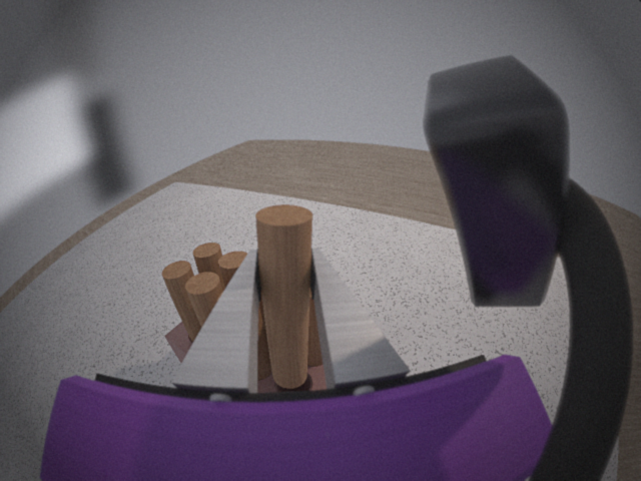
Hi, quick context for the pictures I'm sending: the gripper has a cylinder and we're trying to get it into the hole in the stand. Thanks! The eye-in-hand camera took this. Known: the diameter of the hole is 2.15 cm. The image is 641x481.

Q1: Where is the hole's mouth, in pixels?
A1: (293, 383)
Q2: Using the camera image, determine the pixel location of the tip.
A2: (289, 373)
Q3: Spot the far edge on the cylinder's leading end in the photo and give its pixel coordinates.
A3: (287, 360)
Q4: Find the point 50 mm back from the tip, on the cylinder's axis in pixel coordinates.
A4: (286, 318)
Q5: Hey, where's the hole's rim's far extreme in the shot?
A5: (290, 369)
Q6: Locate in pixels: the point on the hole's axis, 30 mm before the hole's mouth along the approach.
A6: (288, 357)
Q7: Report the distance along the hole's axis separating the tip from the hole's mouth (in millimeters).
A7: 7 mm
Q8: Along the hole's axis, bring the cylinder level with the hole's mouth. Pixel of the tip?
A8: (290, 379)
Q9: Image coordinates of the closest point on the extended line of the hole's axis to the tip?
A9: (292, 378)
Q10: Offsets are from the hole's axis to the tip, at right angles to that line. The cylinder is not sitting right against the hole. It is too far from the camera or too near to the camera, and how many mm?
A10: Too far from the camera, by 3 mm.
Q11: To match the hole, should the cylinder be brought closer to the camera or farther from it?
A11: Closer
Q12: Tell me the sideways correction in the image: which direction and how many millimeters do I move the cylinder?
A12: Right, 1 mm
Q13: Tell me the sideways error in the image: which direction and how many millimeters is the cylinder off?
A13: Left, 1 mm
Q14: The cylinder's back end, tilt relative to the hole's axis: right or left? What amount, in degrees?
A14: Right, 4 degrees
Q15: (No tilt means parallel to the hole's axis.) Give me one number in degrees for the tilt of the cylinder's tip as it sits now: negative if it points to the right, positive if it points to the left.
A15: +4°
